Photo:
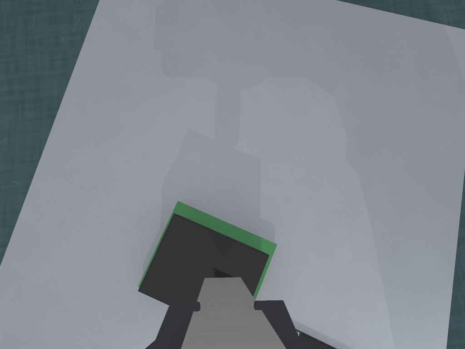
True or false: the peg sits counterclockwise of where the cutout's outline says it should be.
True.

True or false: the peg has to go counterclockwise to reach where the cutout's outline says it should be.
False.

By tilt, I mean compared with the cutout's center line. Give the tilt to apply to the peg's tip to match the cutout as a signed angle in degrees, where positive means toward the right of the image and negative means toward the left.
+1.7°

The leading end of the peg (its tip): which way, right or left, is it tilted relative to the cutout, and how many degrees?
Left, 1.7°
